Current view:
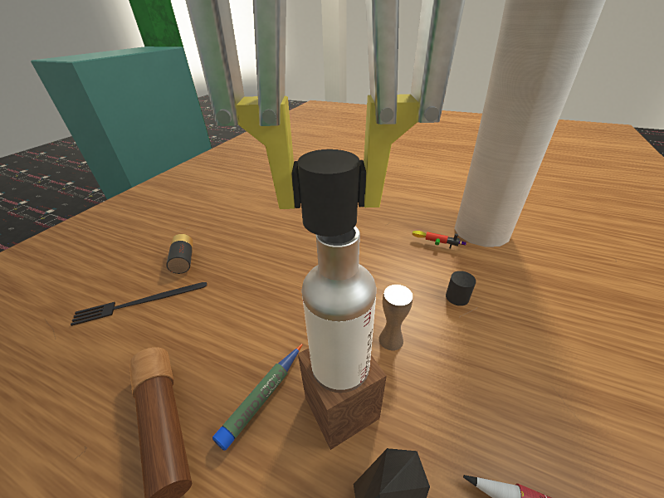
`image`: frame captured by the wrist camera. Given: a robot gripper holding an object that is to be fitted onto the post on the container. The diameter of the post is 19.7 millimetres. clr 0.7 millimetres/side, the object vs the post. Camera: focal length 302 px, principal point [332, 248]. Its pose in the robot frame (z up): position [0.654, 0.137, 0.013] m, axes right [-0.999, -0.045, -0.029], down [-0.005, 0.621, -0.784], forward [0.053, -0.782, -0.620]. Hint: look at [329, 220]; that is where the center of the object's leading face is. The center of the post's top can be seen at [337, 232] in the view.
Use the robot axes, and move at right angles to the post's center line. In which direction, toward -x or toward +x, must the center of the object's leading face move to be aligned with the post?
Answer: -x
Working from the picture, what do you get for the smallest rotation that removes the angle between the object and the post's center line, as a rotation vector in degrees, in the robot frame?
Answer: [0, 1, 0]
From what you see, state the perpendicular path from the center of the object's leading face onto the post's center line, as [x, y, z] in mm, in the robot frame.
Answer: [-3.6, 3.5, 0.0]
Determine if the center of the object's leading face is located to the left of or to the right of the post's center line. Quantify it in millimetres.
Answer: Left, 3.4 mm
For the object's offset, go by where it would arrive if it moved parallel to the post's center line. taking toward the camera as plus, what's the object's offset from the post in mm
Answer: -3.7 mm
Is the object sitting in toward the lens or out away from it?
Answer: out
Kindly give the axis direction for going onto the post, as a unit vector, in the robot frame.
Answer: [0.00, 0.00, -1.00]
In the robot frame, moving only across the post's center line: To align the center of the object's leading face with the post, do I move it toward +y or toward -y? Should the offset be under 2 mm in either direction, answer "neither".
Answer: +y
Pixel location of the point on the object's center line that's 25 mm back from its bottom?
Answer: [328, 168]
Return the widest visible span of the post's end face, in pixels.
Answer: 44 px
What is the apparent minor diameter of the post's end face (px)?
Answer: 25 px
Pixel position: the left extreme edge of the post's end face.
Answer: [315, 233]
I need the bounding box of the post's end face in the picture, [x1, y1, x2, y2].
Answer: [315, 220, 359, 246]
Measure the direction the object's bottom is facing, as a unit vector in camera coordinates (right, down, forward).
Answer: [0.01, 0.78, 0.62]
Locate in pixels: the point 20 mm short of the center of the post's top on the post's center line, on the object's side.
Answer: [336, 192]
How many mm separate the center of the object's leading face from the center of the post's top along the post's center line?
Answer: 4.0 mm
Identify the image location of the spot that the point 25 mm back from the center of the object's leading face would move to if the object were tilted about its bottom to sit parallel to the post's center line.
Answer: [327, 168]
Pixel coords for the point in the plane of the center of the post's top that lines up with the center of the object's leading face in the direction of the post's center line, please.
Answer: [330, 228]
